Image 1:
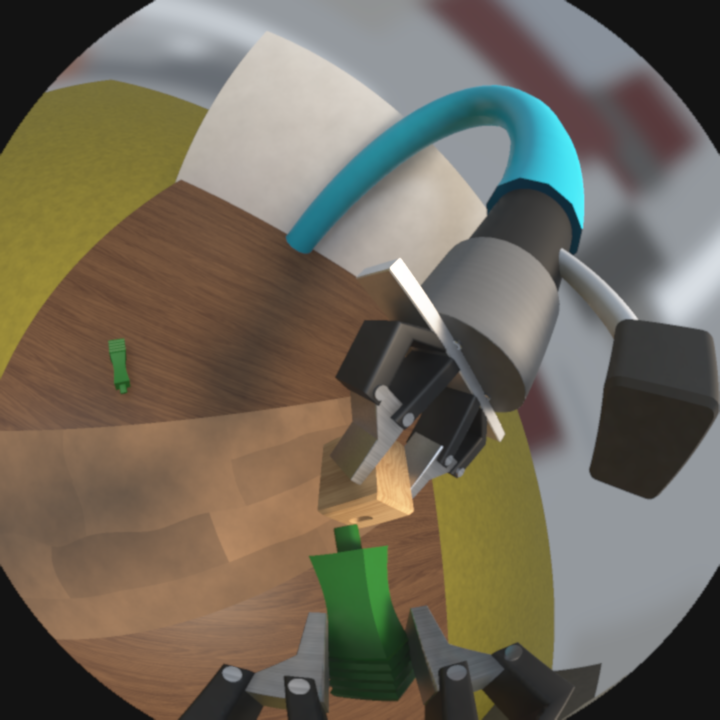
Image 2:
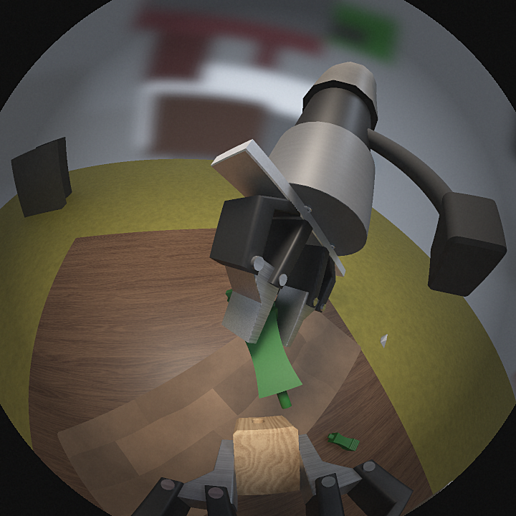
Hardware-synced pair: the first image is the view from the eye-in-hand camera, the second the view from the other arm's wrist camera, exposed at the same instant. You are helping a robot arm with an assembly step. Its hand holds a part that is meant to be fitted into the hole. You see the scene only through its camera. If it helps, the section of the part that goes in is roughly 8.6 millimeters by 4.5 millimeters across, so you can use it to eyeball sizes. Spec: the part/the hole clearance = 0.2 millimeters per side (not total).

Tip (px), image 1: (345, 526)
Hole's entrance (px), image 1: (360, 519)
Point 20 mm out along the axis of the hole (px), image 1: (361, 569)
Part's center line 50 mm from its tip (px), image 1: (372, 662)
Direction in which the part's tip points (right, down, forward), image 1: [-0.17, -0.71, 0.68]
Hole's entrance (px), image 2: (258, 420)
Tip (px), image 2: (286, 406)
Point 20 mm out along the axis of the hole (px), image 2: (256, 381)
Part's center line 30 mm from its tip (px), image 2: (266, 348)
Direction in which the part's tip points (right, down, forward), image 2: [0.29, 0.78, -0.56]
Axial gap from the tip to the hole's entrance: 6.9 mm
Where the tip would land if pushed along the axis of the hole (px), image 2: (287, 419)
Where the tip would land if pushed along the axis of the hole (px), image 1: (345, 508)

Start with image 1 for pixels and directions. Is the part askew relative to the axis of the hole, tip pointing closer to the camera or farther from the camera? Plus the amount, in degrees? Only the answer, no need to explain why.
Closer, 11°

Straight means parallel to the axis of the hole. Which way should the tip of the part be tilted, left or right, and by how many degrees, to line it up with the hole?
Right, 9 degrees

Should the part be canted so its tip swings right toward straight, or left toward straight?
Right

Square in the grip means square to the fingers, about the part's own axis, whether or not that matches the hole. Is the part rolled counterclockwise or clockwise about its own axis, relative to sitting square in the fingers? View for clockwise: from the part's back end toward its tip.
Counterclockwise

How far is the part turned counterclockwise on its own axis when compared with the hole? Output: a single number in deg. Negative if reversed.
-9

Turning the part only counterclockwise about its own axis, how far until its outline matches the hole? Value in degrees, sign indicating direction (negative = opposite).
+9

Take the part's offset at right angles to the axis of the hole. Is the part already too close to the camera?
Yes

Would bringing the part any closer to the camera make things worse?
Yes

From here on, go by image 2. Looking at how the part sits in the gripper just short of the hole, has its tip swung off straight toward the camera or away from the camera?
Its tip has swung 2° away from the camera.

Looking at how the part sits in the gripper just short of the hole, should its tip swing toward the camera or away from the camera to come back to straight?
Its tip should swing 2° toward the camera.

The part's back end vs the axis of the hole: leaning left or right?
Left

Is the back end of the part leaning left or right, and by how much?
Left, 15°
